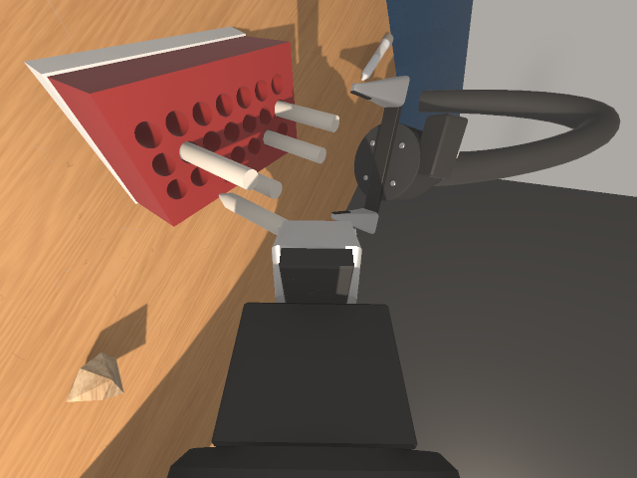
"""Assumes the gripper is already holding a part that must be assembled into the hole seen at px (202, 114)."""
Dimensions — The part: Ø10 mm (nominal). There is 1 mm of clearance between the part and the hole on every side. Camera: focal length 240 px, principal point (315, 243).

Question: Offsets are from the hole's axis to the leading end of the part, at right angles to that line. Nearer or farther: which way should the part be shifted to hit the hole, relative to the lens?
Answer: Nearer
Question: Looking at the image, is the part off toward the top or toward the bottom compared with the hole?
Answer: It's off toward the bottom of the image.
